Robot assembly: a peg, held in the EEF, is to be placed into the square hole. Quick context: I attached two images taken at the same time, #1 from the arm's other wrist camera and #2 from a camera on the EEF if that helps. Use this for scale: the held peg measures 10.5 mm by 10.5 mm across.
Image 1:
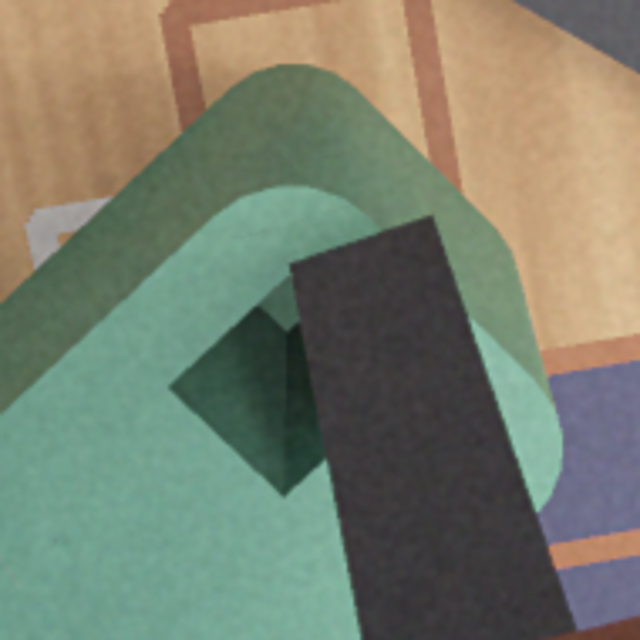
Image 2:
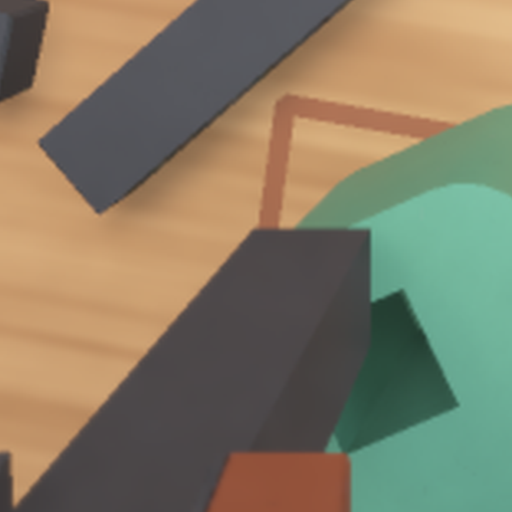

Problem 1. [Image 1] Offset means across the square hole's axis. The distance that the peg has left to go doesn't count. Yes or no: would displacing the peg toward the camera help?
No
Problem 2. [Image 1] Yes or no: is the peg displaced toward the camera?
Yes
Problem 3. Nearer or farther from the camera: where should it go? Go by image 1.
farther
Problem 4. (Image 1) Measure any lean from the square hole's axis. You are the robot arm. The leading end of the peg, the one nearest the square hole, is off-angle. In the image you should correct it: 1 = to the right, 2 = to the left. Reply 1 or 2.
1
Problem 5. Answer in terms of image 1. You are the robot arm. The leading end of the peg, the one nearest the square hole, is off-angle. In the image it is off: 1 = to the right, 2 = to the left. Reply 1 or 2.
2
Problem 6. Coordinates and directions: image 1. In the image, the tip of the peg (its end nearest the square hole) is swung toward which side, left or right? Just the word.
left
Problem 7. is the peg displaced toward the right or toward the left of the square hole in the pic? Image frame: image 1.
toward the right
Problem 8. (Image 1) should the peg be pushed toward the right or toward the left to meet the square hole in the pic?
toward the left
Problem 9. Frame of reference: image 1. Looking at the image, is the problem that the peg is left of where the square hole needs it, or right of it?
It's right of it.
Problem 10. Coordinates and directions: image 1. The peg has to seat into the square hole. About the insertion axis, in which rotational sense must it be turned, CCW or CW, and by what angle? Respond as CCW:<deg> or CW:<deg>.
CCW:26
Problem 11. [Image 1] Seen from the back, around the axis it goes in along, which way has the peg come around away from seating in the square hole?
Clockwise
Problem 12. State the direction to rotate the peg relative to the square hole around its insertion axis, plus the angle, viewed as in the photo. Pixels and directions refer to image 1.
counterclockwise, 26°
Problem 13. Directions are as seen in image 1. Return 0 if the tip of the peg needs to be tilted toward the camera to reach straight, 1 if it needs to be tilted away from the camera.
1
